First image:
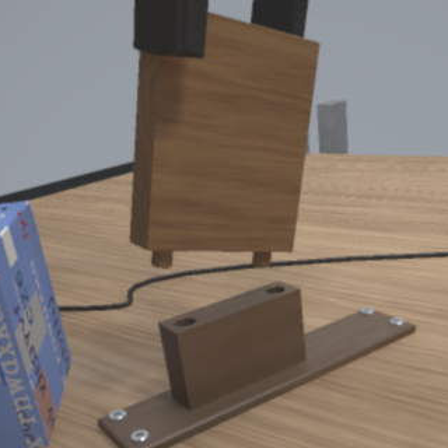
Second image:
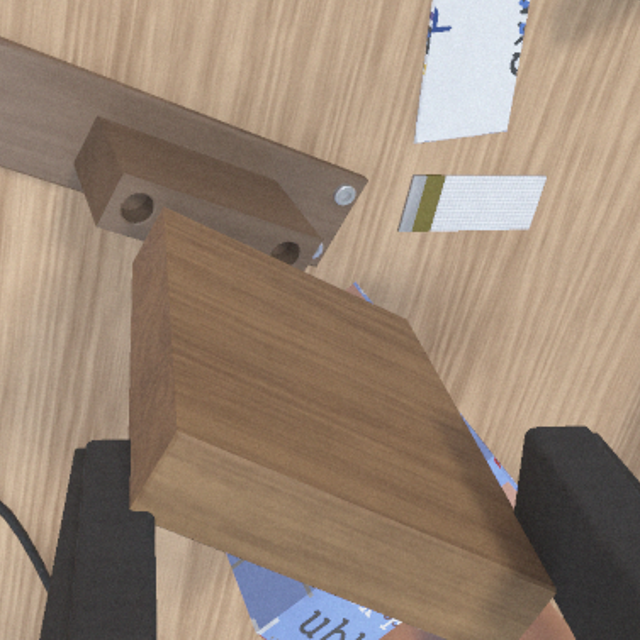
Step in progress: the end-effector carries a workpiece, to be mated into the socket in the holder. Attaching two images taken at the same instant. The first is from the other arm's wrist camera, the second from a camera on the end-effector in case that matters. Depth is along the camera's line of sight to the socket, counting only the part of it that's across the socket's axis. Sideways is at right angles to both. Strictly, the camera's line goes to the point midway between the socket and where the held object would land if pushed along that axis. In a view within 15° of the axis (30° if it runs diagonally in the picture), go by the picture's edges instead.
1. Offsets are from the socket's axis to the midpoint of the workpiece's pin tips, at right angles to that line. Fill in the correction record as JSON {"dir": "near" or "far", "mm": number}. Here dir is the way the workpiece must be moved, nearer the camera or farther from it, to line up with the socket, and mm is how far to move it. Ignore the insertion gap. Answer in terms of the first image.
{"dir": "far", "mm": 4.3}
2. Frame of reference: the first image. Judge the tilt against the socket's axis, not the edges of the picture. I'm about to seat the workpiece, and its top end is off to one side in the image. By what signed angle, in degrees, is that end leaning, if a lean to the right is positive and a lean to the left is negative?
13.2°
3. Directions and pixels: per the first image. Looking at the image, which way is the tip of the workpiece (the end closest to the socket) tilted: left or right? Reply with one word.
left
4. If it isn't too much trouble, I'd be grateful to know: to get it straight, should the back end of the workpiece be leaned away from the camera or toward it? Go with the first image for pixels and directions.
Toward
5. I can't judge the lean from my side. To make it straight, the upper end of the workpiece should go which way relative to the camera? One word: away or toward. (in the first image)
toward
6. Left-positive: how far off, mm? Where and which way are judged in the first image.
4.2 mm
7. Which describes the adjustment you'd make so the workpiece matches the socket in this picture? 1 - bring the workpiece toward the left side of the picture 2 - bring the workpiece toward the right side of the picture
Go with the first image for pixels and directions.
2
